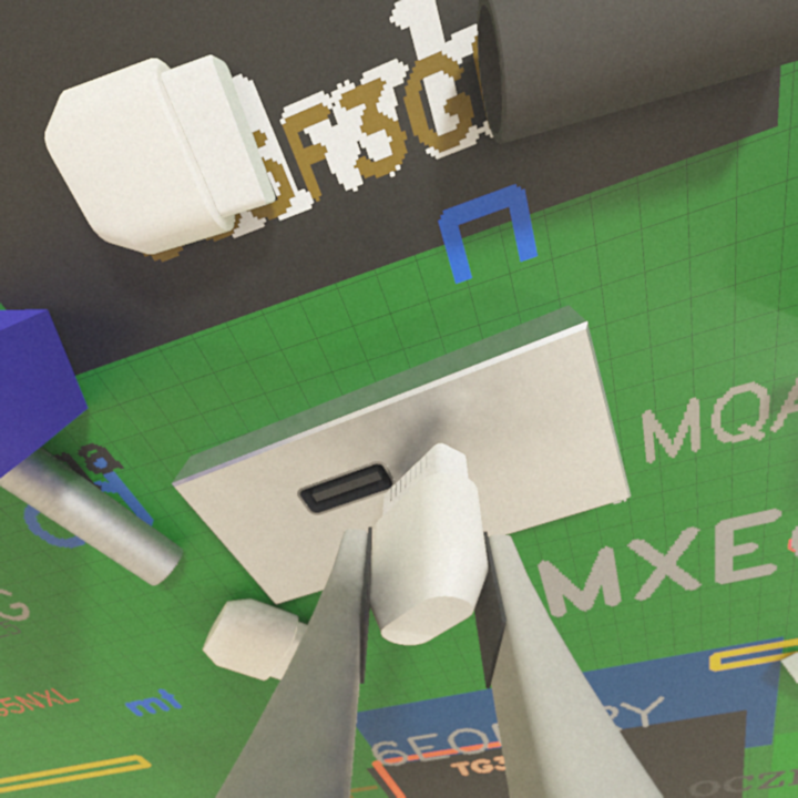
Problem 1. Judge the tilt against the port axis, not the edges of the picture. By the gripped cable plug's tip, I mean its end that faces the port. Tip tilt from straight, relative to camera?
10.6° toward the camera.
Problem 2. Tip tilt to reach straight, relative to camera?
10.6° away from the camera.
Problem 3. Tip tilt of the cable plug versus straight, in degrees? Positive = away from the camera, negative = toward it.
-10.6°
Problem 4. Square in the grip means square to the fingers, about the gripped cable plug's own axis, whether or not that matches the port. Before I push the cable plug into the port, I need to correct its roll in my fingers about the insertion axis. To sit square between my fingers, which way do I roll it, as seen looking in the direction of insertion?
Counterclockwise
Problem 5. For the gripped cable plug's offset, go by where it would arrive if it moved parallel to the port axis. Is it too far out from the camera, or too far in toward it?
Too far in toward the camera, 8.8 mm.
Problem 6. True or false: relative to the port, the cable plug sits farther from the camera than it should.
False
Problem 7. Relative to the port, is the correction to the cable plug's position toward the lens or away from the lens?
Away from the lens
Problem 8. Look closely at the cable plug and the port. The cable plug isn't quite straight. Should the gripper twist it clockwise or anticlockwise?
clockwise
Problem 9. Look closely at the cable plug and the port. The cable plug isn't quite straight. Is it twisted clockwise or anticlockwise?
anticlockwise
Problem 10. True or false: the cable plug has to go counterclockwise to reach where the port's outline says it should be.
False.
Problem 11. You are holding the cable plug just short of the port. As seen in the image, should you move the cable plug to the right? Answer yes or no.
No
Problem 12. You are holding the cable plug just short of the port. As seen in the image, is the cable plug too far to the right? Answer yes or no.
Yes
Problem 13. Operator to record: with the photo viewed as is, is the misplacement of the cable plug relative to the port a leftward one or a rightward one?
Rightward
